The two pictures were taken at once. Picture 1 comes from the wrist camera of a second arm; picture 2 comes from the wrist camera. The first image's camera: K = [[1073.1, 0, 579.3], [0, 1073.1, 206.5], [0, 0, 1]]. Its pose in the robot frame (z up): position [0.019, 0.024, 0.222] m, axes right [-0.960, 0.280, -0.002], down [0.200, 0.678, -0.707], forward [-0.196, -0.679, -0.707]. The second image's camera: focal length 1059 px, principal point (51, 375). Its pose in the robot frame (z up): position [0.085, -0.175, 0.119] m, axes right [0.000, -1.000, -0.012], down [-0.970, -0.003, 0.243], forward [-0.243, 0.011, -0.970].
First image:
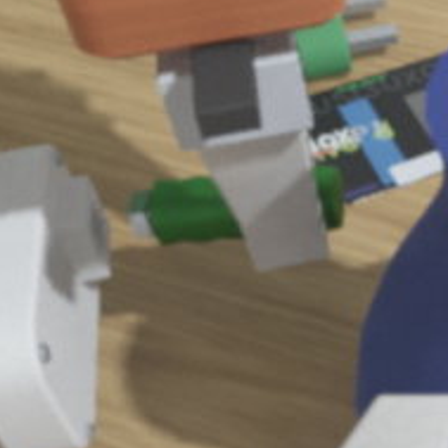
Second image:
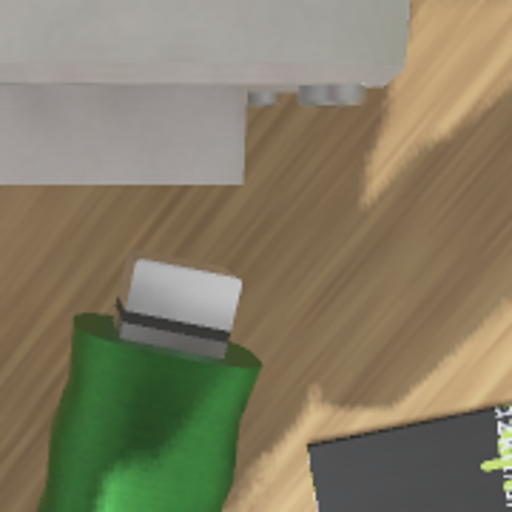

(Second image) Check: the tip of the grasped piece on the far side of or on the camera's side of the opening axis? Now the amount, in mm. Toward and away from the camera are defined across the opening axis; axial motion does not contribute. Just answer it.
5.2 mm to the far side
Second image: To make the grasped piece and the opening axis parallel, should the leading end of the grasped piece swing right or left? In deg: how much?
11° left
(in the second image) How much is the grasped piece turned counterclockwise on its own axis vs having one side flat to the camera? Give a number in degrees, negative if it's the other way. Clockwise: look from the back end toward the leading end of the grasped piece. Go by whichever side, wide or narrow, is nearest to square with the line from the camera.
-8
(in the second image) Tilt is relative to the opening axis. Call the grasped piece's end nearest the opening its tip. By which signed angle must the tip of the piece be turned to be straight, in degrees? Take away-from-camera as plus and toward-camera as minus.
-3°
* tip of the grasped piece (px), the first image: (135, 214)
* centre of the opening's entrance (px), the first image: (98, 226)
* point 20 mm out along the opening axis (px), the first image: (185, 209)
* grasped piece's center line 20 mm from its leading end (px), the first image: (217, 207)
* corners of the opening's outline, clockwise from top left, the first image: (92, 199), (104, 226), (103, 252), (91, 226)
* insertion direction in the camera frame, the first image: [-0.96, 0.20, -0.20]
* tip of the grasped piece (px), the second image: (183, 262)
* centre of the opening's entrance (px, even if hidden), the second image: (102, 176)
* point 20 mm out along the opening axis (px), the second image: (99, 433)
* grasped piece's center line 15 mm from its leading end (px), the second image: (142, 439)
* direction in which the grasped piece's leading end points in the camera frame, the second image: [0.20, -0.96, -0.21]
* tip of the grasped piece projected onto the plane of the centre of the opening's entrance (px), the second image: (185, 173)
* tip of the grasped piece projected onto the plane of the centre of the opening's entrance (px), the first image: (105, 220)
